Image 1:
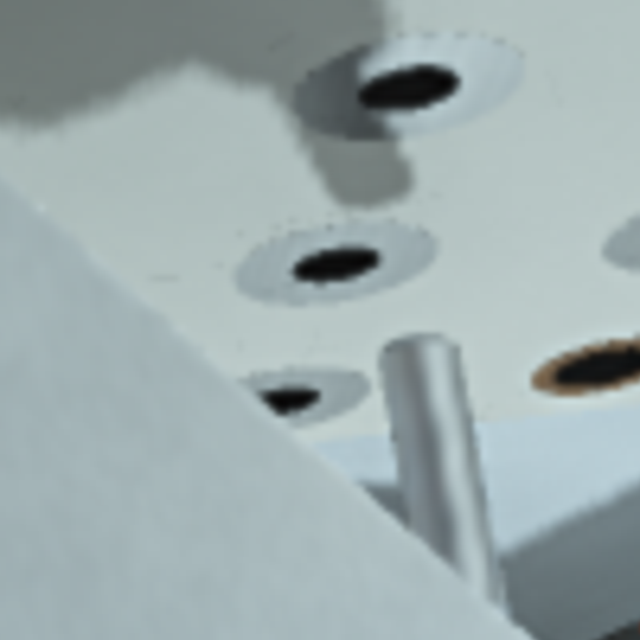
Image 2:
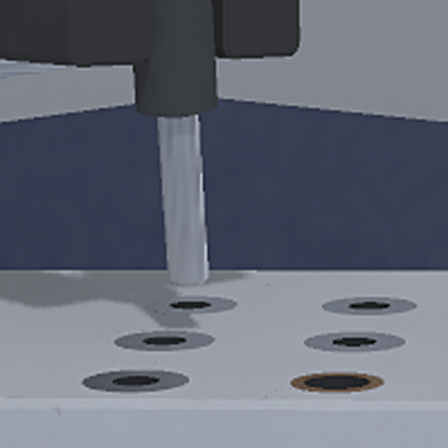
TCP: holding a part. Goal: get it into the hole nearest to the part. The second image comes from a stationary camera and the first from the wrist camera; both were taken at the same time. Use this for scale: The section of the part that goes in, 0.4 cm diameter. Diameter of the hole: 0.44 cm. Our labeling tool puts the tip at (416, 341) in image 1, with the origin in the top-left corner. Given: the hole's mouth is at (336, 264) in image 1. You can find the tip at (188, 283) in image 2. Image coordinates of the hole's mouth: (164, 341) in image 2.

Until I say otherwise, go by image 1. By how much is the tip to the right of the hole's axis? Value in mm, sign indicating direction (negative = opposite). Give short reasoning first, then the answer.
Tip at (416, 341), hole at (336, 264)
Gap along the axis ≈ 5.3 mm
Pushed straight in, it lands at (390, 236)
Its miss has a component of 59.2 px to the right
Scale that way ≈ 20.84 px/mm
Offset = 59.2 / 20.84 = 2.8 mm
Answer: 2.8
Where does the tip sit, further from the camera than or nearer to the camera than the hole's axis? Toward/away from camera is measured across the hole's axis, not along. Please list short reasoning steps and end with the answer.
Image 1: tip at (416, 341), hole at (336, 264)
Image 2: tip at (188, 283), hole at (164, 341)
Let g be the gap along the axis, d the offset away from image 1's camera, and s the offset to the right in image 1
s ≈ 2.8 mm
In image 1 it looks 4.2 mm out along the axis: 0.93 g + 0.36 d = 4.2
In image 2 it looks 5.7 mm out along the axis: 0.98 g - 0.2 d + 0.02 s = 5.7
Solving: g = 5.3 mm, d = -2.1 mm
Answer: nearer
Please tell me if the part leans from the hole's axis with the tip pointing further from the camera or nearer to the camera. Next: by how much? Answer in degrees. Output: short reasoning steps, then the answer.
If it were straight, the part would be seen about 71° from end-on
It's seen about 77° from end-on
Its tail end leans 77 - 71 = 6° further from the camera, so its tip points nearer to the camera
Answer: nearer, 6°
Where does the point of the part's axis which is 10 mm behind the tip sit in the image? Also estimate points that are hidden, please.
(454, 545)
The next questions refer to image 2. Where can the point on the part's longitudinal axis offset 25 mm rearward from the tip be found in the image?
(172, 36)
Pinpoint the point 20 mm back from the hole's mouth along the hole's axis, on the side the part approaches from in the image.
(159, 140)
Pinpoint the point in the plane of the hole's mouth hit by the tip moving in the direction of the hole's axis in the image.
(190, 335)
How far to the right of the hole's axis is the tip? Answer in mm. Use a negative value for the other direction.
2.6
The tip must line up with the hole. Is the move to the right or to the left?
left
